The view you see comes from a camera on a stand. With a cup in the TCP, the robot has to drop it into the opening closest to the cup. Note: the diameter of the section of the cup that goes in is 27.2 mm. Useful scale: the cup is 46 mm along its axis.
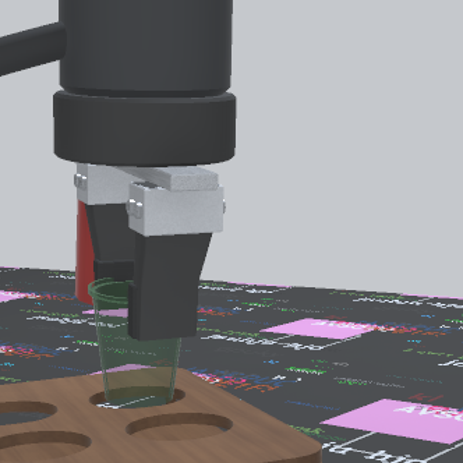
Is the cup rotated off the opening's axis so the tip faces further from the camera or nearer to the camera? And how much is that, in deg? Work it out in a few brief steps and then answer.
If it were straight, the cup would be seen about 77° from end-on
It's seen about 71° from end-on
Its tail end leans 77 - 71 = 6° nearer to the camera, so its tip points further from the camera
Answer: further, 6 degrees

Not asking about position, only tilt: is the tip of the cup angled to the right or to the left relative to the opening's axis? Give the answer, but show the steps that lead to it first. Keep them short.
Tip at (139, 396)
20 mm back along its center line: (139, 348)
If it were straight, that would be at (136, 347)
The difference has a component of 2.9 px to the right
At about 2.5 px/mm, that's 2.9 / 2.5 = 1.2 mm
Its tail end leans asin(1.2 / 20) = 3° that way, so its tip points to the left
Answer: left
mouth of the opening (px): (137, 396)
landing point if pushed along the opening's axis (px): (139, 401)
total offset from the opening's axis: 8.6 mm
